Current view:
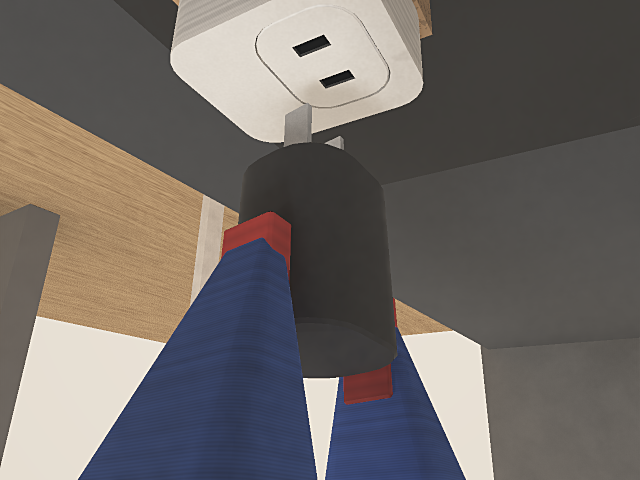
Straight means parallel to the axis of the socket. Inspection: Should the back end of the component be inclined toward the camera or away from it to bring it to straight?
The back end should be inclined 9° away from the camera.
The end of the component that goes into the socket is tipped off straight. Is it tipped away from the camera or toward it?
away
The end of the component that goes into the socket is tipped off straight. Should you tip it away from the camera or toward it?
toward
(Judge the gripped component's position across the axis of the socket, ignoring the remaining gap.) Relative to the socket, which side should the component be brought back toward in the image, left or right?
Right
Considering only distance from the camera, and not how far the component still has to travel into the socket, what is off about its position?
It is too far from the camera
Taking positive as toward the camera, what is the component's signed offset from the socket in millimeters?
-2.1 mm
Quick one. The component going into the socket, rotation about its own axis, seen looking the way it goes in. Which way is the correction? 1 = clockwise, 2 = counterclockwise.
1
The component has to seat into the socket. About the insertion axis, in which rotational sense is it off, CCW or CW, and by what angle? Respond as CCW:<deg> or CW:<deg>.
CCW:6
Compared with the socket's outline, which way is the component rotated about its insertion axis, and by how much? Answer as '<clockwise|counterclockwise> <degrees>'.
counterclockwise 6
